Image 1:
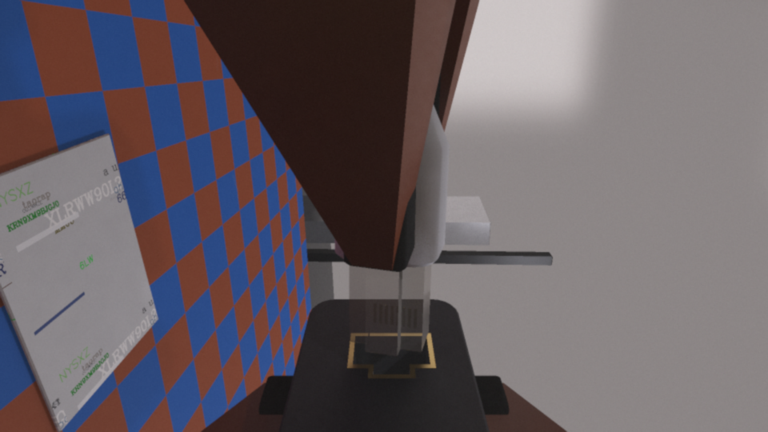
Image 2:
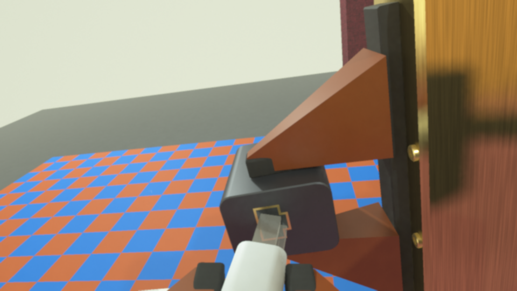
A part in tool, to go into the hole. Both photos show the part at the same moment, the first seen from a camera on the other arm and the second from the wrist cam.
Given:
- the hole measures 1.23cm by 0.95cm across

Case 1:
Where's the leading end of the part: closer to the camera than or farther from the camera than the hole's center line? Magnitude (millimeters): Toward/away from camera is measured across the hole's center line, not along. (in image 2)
0.2 mm farther
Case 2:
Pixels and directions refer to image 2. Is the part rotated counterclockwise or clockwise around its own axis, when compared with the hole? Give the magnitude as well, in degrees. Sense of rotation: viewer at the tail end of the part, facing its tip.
15 deg clockwise
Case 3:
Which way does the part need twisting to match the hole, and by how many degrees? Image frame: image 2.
Counterclockwise, 15°
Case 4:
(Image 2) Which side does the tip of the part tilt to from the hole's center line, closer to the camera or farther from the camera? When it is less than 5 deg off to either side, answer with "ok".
ok
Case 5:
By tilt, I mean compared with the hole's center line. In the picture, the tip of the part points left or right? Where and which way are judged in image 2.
right
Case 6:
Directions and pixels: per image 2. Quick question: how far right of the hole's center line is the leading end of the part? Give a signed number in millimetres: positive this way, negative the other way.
0.1
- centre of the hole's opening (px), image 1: [391, 349]
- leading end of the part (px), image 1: [389, 337]
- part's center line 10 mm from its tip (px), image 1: [391, 280]
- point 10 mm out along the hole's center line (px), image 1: [391, 297]
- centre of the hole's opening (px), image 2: [270, 223]
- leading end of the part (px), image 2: [270, 228]
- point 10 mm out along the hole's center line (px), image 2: [269, 243]
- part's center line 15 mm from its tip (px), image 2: [261, 262]
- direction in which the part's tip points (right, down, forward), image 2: [0.20, -0.41, 0.89]
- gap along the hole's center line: 2.5 mm
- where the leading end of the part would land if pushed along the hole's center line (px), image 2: [270, 224]
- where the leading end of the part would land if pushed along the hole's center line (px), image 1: [389, 349]
